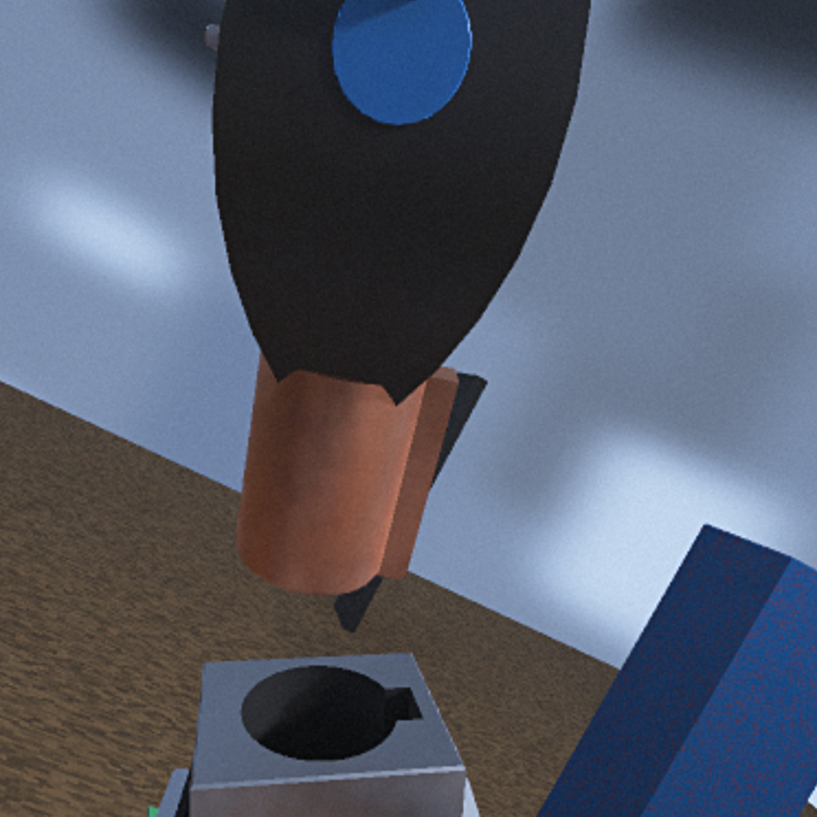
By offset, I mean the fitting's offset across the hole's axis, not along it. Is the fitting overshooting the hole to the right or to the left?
left

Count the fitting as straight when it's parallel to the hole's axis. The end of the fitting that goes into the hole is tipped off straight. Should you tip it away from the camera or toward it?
toward

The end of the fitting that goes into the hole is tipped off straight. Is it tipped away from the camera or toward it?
away

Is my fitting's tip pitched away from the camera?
Yes.

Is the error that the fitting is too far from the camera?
No

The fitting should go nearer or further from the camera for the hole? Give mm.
Further, 1.5 mm.

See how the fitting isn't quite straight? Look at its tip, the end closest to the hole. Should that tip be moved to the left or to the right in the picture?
Right

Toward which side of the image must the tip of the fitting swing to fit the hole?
Right

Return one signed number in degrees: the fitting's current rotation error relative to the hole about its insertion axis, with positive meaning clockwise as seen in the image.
11.7

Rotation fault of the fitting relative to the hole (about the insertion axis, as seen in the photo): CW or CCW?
CW
